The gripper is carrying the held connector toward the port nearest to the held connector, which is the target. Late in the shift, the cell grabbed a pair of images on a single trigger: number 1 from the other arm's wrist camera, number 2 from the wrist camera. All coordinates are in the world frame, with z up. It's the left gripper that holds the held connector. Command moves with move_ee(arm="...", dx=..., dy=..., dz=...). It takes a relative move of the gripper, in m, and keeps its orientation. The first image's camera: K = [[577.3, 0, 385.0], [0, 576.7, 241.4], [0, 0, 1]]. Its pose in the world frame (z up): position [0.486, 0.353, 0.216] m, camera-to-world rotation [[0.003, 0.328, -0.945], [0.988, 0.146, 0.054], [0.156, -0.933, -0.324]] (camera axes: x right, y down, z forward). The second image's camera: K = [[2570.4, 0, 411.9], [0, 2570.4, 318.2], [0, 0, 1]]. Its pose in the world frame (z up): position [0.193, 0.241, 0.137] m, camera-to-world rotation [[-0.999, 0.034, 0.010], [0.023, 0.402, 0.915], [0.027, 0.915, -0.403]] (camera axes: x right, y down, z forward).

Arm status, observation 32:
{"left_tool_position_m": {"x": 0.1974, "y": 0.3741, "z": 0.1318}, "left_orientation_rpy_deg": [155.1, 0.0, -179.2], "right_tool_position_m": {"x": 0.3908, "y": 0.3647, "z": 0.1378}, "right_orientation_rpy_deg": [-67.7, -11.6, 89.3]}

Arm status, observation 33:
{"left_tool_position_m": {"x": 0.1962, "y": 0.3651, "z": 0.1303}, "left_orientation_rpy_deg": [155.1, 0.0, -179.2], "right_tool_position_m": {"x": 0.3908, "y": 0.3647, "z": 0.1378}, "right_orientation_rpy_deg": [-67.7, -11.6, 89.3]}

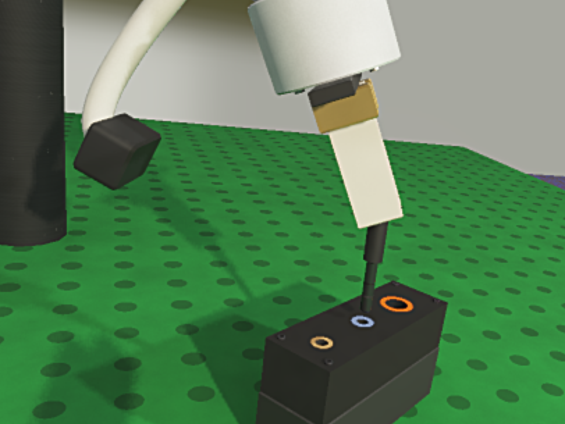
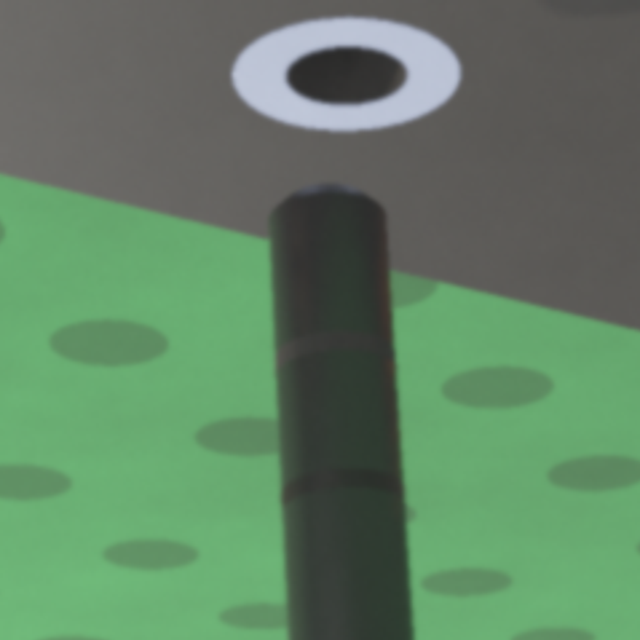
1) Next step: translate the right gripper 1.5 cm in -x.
move_ee(arm="right", dx=-0.0150, dy=0.0000, dz=0.0000)
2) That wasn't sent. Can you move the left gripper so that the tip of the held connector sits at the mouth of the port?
move_ee(arm="left", dx=-0.0012, dy=-0.0005, dz=-0.0075)
